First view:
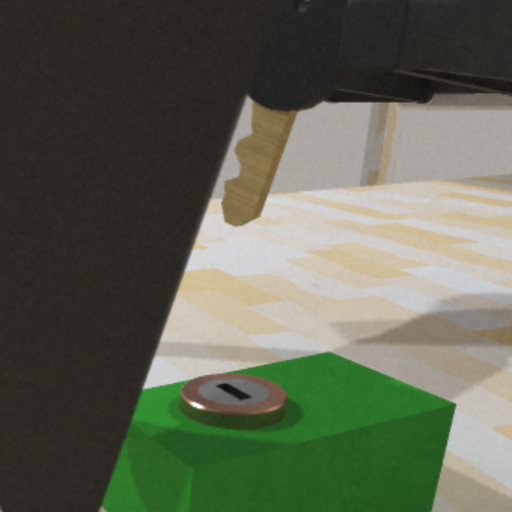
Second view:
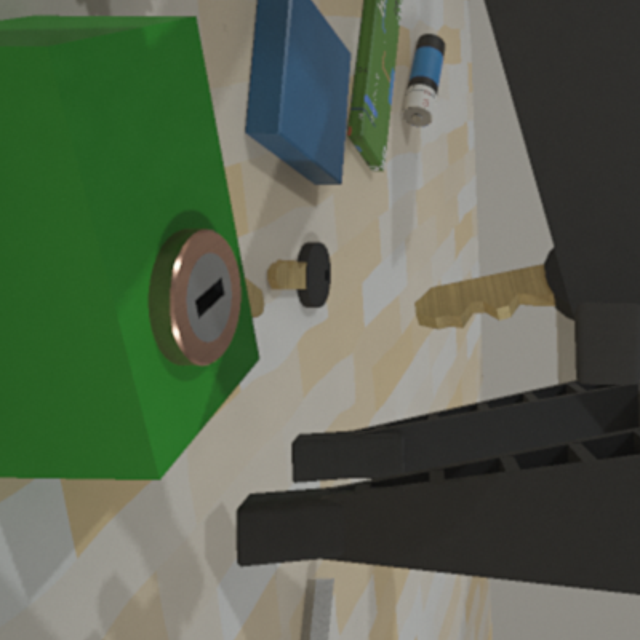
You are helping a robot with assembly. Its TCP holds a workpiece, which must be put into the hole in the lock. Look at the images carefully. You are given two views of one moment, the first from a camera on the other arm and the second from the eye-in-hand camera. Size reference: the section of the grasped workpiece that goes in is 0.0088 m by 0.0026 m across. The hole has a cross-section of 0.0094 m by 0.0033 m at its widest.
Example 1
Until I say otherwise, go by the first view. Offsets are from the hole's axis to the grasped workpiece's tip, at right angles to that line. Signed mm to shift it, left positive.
-3 mm
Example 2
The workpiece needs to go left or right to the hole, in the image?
Right
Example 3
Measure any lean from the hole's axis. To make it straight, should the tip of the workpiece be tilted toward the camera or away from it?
The tip should be tilted 5.8° toward the camera.
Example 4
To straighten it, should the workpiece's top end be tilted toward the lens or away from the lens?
Away from the lens, 5.8 degrees.
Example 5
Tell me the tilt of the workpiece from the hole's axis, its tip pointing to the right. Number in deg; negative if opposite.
-14.3
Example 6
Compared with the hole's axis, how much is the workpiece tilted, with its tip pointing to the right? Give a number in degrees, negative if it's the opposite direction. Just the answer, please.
-14.3
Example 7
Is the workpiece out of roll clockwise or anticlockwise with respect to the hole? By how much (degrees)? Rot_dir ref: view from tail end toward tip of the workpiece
Anticlockwise, 16.7°
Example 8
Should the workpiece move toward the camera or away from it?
toward
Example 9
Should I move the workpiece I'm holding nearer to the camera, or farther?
I should move it nearer.
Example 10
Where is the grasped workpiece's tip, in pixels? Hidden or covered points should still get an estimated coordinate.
(233, 223)
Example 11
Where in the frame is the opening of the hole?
(233, 391)
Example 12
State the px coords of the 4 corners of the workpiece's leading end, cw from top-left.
(224, 221), (232, 220), (242, 225), (234, 226)
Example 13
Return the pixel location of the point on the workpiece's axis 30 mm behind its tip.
(290, 56)
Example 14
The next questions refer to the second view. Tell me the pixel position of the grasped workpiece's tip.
(416, 314)
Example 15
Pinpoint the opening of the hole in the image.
(210, 297)
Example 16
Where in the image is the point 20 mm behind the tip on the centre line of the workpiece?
(538, 288)
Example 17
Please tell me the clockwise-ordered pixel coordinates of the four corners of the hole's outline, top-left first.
(194, 300), (221, 276), (224, 294), (198, 319)
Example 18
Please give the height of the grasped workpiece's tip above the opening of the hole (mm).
35 mm
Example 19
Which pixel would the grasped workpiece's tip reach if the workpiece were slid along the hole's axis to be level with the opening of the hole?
(202, 311)
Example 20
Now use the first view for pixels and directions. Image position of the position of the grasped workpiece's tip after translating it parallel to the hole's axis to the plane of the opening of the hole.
(220, 387)
